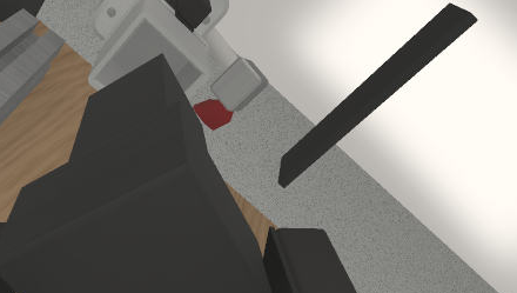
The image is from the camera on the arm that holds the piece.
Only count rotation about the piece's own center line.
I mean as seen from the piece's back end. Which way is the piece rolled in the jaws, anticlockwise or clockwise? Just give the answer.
Anticlockwise
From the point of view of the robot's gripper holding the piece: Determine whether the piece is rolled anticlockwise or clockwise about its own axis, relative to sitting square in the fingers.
Anticlockwise
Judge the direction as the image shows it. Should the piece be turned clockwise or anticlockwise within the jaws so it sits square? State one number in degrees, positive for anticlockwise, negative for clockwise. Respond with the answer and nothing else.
-31
